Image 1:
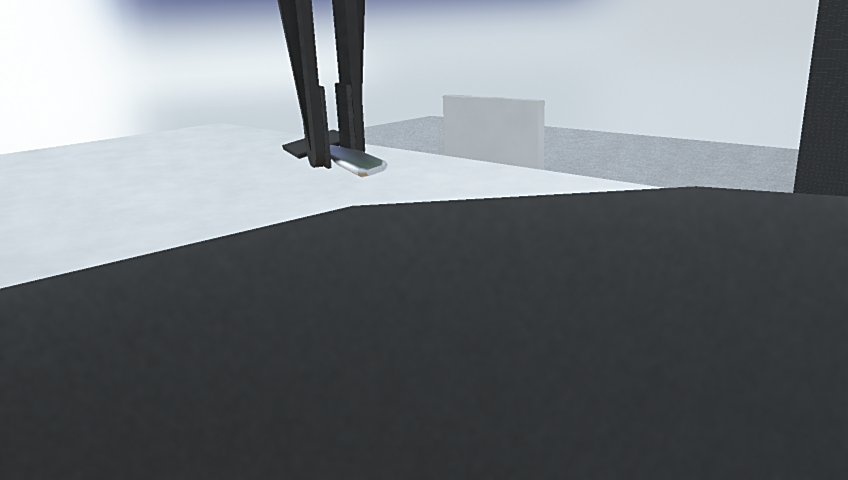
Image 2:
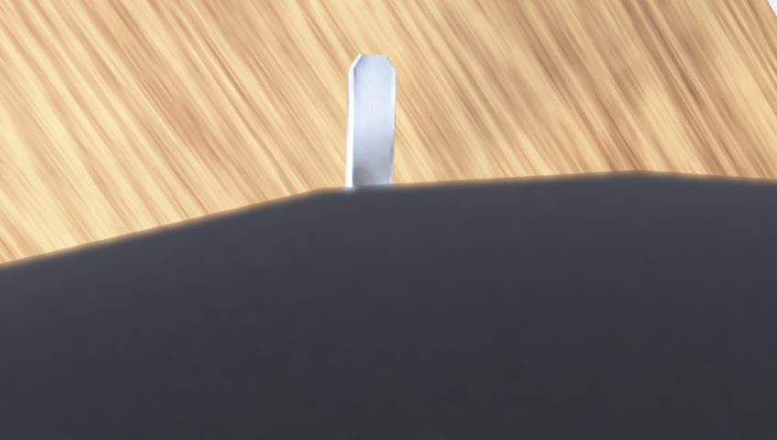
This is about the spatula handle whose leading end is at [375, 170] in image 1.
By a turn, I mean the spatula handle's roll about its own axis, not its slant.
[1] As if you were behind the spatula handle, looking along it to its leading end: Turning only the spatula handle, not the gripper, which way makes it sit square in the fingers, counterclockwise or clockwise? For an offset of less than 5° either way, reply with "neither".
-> counterclockwise

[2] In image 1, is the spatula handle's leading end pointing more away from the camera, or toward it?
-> toward
